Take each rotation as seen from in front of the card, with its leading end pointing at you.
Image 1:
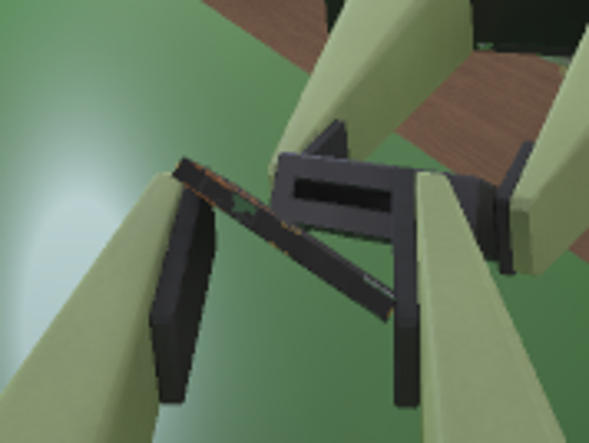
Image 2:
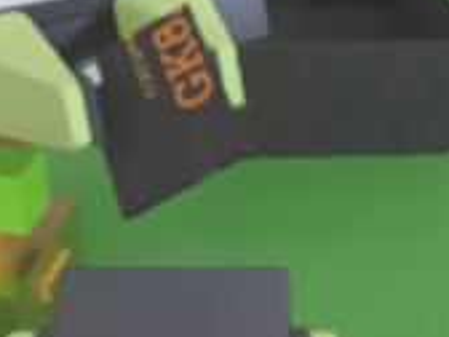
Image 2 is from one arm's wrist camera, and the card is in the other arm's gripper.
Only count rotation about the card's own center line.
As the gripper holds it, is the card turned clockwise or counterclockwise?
Counterclockwise
